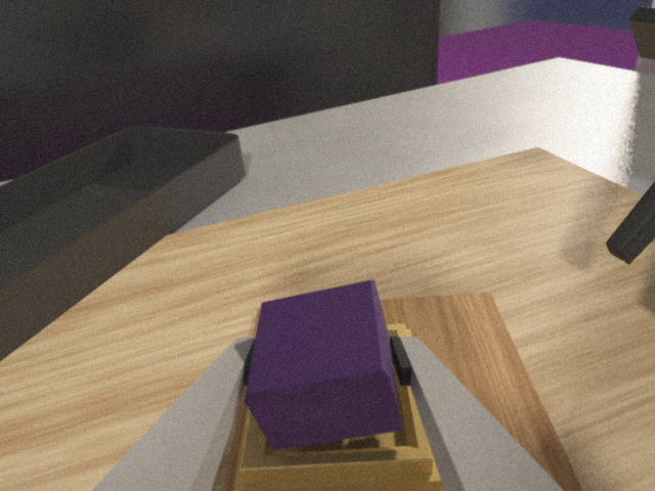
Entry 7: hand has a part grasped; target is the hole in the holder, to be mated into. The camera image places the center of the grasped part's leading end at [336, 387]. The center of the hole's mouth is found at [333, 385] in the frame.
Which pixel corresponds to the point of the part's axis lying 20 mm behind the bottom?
[314, 331]
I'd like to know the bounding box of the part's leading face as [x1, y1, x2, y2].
[278, 336, 399, 448]
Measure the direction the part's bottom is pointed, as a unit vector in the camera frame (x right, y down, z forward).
[0.25, 0.80, 0.55]
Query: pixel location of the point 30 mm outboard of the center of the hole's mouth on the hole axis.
[322, 297]
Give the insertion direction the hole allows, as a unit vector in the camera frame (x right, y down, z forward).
[0.09, 0.83, 0.55]
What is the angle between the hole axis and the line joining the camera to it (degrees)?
39 degrees
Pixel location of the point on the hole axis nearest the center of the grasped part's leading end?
[332, 375]
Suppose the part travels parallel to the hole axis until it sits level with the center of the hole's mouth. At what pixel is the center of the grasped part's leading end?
[338, 397]
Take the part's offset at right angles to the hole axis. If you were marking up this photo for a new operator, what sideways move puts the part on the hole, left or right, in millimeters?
Left, 0.7 mm
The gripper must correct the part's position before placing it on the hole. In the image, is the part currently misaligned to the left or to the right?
To the right
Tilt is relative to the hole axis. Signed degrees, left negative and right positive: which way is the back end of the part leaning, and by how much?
-9°
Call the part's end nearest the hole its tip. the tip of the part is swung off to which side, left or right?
right
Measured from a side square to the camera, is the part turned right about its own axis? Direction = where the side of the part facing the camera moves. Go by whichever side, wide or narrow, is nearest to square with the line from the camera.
no
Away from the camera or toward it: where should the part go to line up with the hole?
Away from it
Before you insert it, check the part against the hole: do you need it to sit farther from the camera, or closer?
Farther
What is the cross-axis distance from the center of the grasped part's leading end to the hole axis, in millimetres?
3.9 mm
